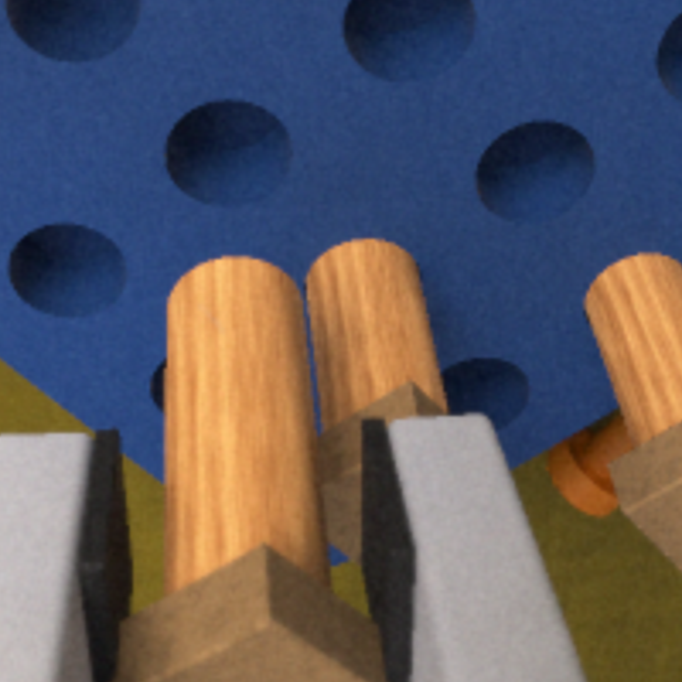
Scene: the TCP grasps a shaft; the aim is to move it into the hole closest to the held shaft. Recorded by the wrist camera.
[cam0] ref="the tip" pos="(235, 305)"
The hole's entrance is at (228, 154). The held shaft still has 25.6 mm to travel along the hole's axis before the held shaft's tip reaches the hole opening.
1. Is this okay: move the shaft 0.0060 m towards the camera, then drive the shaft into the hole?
Yes. It's already straight, so go ahead.

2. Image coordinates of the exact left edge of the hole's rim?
(164, 157)

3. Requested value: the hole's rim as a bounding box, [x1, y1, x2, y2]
[164, 99, 292, 206]

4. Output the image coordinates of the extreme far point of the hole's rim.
(230, 207)

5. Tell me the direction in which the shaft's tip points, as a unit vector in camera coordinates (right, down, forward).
[-0.05, -0.59, 0.81]

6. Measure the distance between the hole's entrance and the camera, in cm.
18.5 cm

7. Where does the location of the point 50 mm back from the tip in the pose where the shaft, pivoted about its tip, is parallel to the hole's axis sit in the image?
(249, 626)

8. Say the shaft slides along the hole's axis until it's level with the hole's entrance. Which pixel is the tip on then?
(230, 190)
